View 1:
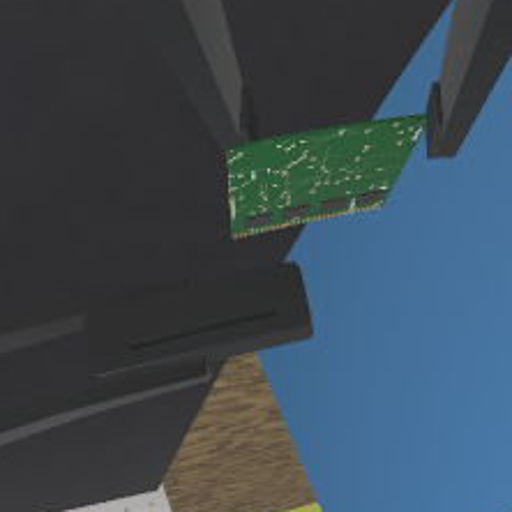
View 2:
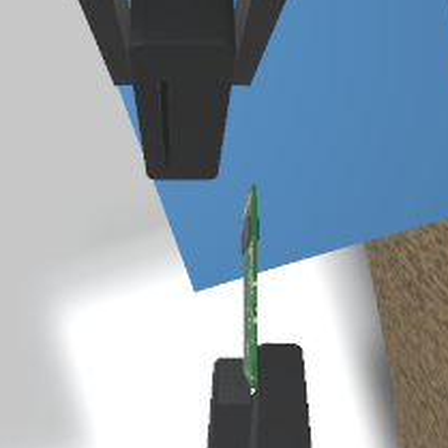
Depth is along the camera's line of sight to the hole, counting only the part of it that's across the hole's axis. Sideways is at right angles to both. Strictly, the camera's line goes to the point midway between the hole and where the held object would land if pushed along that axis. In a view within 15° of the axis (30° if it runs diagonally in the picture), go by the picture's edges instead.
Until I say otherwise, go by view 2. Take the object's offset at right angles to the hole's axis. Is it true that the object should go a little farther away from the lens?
No
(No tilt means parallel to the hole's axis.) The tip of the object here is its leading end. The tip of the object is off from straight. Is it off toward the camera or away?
toward
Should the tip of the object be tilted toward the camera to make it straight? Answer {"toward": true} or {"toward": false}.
{"toward": false}
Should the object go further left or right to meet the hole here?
left
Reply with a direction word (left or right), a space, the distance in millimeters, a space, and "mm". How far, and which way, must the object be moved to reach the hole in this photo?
left 28.5 mm
